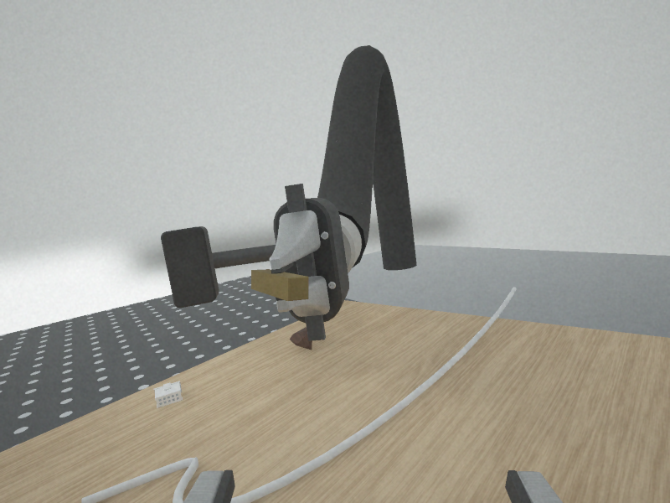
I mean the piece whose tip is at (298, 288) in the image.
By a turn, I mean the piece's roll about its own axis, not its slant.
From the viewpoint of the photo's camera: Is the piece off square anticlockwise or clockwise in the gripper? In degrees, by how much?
Clockwise, 10°
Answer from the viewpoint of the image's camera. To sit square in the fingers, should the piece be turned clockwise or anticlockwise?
Anticlockwise
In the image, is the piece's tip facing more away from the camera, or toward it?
Toward
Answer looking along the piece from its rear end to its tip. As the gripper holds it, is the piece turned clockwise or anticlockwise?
Anticlockwise
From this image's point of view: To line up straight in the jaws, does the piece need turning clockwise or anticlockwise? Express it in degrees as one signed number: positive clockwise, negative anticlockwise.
-10
